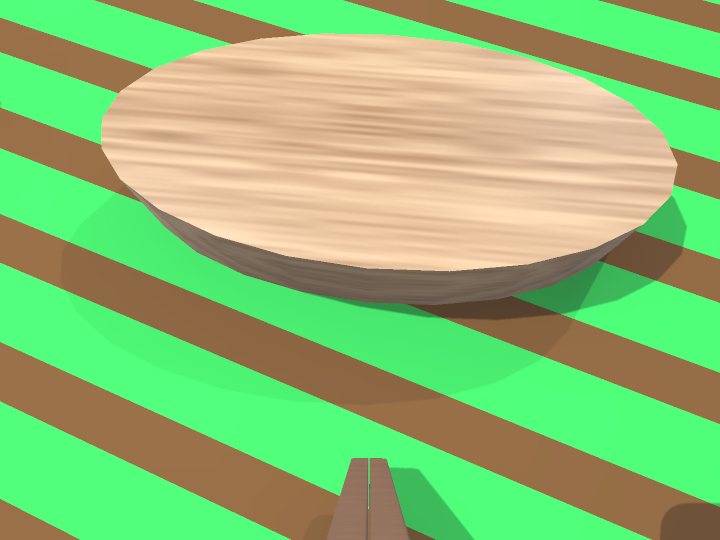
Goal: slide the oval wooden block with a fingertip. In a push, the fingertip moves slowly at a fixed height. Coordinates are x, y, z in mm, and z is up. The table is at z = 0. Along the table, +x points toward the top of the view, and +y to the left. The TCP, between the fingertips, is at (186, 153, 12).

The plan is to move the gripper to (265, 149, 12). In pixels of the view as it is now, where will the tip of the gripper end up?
(381, 194)

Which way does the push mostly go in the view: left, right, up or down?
up

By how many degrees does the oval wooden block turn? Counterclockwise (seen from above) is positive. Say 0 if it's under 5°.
0

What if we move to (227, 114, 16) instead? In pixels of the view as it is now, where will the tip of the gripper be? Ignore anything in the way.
(510, 309)

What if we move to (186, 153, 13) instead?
(369, 468)

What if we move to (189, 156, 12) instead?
(357, 455)

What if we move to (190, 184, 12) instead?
(251, 451)
